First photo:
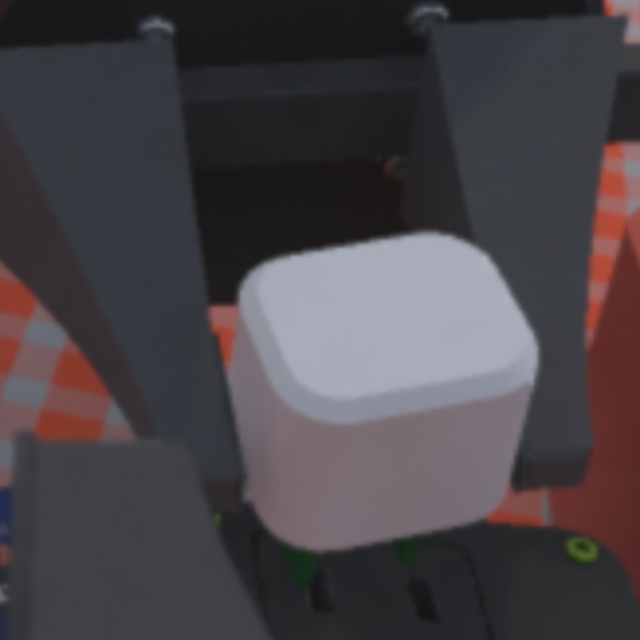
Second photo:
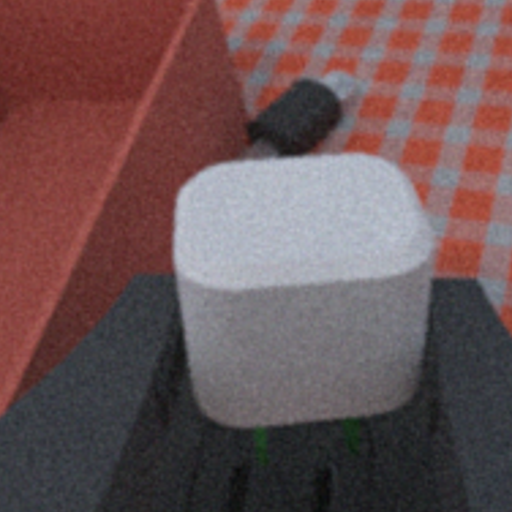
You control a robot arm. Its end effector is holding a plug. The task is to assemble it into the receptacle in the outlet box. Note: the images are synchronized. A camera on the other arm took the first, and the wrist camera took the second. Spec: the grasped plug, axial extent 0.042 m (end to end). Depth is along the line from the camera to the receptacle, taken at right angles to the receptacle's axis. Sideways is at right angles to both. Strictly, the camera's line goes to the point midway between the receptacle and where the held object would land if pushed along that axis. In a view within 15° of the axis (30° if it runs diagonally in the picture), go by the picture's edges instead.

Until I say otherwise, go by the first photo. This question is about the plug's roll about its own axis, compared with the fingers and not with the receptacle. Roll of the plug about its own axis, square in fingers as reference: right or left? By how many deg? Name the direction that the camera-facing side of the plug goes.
right, 9°
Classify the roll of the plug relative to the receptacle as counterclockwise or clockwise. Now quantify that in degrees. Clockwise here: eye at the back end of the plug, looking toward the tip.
counterclockwise, 13°
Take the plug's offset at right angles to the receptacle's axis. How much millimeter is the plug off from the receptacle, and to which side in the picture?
3.8 mm to the left
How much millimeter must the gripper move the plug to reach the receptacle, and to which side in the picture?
3.8 mm to the right
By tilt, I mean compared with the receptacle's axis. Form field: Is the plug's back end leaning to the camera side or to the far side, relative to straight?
The back end leans 15° to the camera side.
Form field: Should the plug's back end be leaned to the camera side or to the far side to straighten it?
The back end should be leaned 15° to the far side.
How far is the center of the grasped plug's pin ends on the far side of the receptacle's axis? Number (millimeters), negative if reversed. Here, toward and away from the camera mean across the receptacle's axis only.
-4.8
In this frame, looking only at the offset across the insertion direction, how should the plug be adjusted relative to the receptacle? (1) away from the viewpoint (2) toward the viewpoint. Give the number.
1
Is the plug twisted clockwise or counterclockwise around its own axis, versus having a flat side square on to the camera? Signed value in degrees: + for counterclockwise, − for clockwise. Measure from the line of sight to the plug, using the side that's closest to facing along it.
27
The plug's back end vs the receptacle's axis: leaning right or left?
left
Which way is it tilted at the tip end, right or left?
right
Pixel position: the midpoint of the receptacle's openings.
(371, 593)
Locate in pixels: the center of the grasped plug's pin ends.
(347, 556)
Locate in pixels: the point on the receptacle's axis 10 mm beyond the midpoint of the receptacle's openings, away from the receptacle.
(388, 528)
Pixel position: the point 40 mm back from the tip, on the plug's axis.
(386, 324)
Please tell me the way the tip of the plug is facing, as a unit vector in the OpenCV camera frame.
[0.01, 0.73, 0.69]
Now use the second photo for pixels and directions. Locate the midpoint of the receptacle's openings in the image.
(279, 489)
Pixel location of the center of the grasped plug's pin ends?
(306, 443)
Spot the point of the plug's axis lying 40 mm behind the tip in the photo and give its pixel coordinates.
(300, 215)
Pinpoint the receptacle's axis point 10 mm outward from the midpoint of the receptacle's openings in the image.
(265, 460)
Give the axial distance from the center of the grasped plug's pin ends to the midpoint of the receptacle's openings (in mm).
8.1 mm
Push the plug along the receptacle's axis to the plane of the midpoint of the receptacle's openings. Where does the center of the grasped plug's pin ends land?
(314, 467)
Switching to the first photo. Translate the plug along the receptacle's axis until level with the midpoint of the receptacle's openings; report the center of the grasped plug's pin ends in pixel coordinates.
(334, 609)
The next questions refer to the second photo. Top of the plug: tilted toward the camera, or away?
Away
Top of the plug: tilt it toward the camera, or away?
Toward
